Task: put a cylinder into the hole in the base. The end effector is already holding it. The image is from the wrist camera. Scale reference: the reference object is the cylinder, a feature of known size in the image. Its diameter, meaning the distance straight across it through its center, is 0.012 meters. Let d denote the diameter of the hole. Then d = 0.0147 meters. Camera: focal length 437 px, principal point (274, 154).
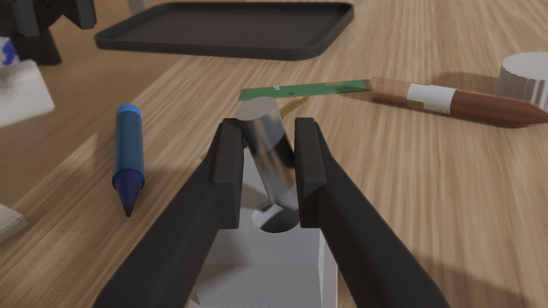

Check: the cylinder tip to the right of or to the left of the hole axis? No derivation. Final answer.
Right
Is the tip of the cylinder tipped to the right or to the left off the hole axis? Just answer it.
Right
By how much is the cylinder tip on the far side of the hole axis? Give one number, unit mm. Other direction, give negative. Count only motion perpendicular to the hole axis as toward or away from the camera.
-0.6
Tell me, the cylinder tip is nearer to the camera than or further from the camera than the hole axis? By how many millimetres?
Nearer, 0.6 mm
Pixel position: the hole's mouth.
(277, 215)
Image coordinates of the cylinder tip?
(292, 207)
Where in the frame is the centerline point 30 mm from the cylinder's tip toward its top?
(264, 131)
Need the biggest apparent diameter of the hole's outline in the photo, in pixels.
45 px
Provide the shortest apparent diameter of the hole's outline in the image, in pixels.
30 px
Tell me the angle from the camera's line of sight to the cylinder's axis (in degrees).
49.4°
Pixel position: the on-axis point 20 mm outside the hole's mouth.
(270, 164)
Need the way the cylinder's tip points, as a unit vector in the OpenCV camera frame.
[0.29, 0.78, 0.55]
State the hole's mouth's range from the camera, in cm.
14.4 cm
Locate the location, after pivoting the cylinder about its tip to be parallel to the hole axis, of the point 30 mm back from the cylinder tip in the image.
(283, 127)
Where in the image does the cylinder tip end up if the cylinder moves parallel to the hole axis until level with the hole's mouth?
(293, 214)
